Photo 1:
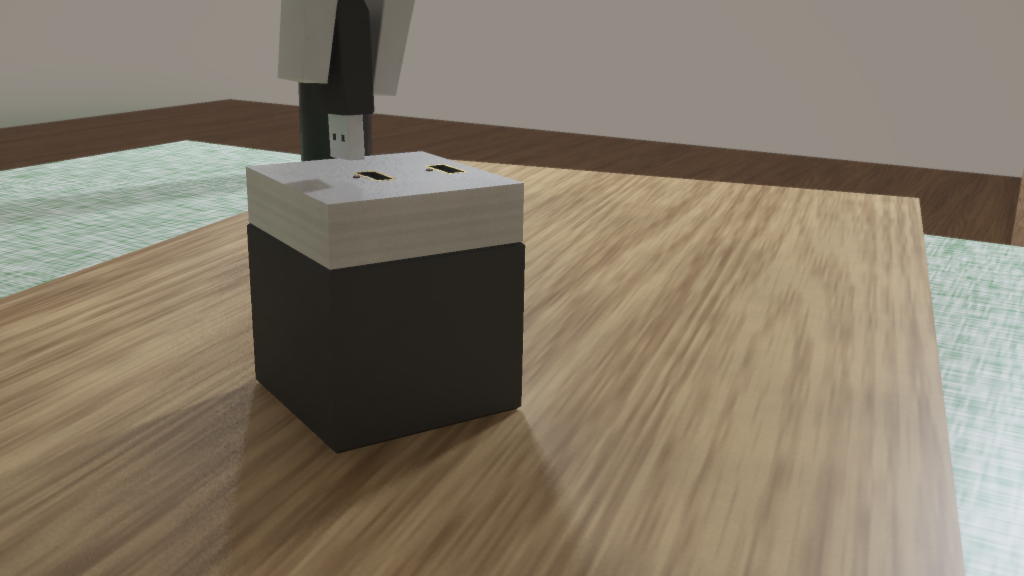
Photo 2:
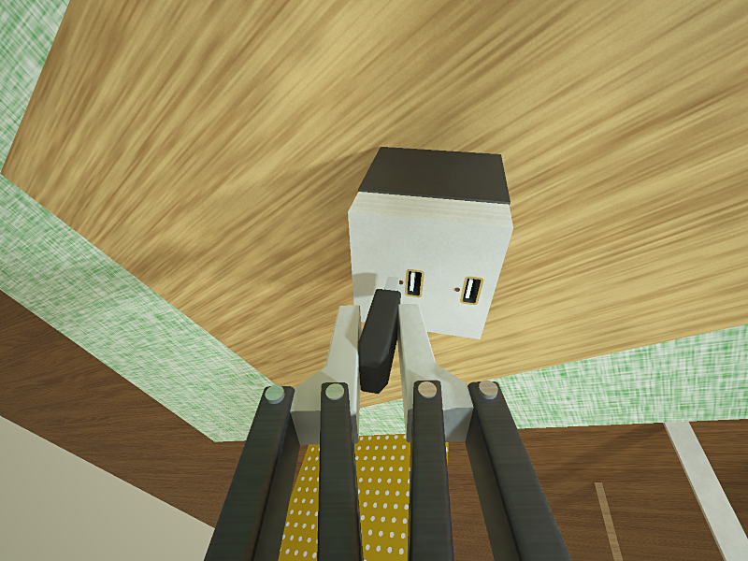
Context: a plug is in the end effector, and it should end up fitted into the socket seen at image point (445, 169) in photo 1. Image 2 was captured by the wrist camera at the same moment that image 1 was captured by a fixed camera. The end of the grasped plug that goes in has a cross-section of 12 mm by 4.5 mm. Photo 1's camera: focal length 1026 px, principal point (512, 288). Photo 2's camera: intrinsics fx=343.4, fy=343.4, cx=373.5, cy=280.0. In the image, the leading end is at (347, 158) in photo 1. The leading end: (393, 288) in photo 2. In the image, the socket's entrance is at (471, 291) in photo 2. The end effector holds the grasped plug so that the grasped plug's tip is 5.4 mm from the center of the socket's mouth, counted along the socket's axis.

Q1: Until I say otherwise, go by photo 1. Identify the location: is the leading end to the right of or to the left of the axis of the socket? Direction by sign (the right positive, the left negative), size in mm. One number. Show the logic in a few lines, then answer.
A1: Leading end at (347, 158), socket at (445, 169)
Gap along the axis ≈ 5.4 mm
Pushed straight in, it lands at (348, 177)
Its miss has a component of 97.9 px to the left
Scale that way ≈ 3.61 px/mm
Offset = 97.9 / 3.61 = 27.1 mm
Answer: -27.1
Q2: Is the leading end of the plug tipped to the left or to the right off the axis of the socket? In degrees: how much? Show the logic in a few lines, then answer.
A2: Leading end at (347, 158)
30 mm back along its center line: (340, 43)
If it were straight, that would be at (344, 44)
The difference has a component of 4.0 px to the left
At about 3.86 px/mm, that's 4.0 / 3.86 = 1.0 mm
Its back end leans asin(1.0 / 30) = 2° that way, so its leading end points to the right
Answer: Right, 2 deg
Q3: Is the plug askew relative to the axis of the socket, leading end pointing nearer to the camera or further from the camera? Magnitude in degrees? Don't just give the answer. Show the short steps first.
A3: If it were straight, the plug would be seen about 80° from end-on
It's seen about 84° from end-on
Its back end leans 84 - 80 = 4° further from the camera, so its leading end points nearer to the camera
Answer: Nearer, 4 deg
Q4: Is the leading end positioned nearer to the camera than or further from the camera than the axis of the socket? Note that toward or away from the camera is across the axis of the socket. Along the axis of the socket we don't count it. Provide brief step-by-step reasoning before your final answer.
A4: Photo 1: leading end at (347, 158), socket at (445, 169)
Photo 2: leading end at (393, 288), socket at (471, 291)
Let g be the gap along the axis, d the offset away from photo 1's camera, and s the offset to the right in photo 1
s ≈ -27.1 mm
In photo 1 it looks 2.7 mm out along the axis: 0.98 g + 0.18 d + 0.01 s = 2.7
In photo 2 it looks -0.9 mm out along the axis: 0.66 g - 0.59 d + 0.45 s = -0.9
Solving: g = 5.4 mm, d = -13.1 mm
Answer: Nearer
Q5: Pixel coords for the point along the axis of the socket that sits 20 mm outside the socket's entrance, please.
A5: (446, 98)
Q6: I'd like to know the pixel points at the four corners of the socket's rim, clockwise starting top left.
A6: (427, 166), (442, 164), (465, 171), (449, 173)
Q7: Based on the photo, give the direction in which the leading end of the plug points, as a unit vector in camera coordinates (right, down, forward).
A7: [0.02, 0.97, 0.24]
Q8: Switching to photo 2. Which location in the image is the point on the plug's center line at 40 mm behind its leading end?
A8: (372, 368)
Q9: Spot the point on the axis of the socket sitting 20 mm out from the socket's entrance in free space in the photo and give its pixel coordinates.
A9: (471, 328)
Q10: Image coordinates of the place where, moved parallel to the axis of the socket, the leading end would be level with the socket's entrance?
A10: (395, 280)
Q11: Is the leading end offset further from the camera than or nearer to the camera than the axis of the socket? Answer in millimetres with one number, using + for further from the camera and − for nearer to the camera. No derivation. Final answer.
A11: -1.2
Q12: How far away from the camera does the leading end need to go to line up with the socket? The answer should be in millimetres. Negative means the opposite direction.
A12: +1.2
